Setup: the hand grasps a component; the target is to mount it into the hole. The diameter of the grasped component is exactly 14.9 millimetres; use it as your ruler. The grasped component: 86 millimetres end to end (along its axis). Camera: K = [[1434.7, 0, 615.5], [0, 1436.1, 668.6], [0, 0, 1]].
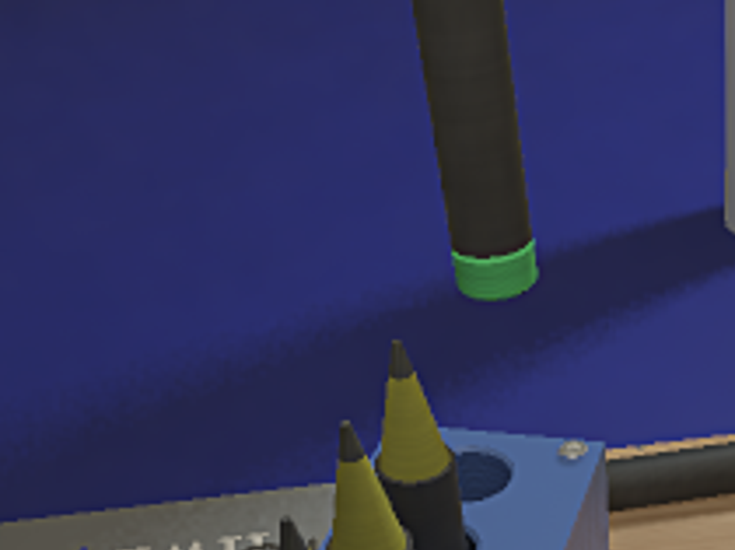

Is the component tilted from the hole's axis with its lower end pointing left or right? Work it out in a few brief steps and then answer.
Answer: Lower end at [497, 284]
30 mm back along its center line: [474, 121]
If it were straight, that would be at [482, 124]
The difference has a component of 7.0 px left
At about 5.84 px/mm, that's 7.0 / 5.84 = 1.2 mm
Its upper end leans asin(1.2 / 30) = 2° that way, so its lower end points right
Final answer: right

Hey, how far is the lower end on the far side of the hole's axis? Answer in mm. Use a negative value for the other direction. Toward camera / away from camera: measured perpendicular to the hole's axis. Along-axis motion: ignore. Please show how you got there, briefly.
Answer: Lower end at [497, 284], hole at [465, 473]
Gap along the axis ≈ 42.5 mm
Pushed straight in, it lands at [516, 474]
Its miss has a component of 5.7 px towards the camera
Scale that way ≈ 2.79 px/mm
Offset = 5.7 / 2.79 = 2.0 mm
Final answer: -2.0
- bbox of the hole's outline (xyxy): [420, 448, 510, 500]
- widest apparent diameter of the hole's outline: 90 px
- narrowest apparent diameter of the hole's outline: 51 px
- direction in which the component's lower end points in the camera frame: [0.08, 0.76, 0.65]
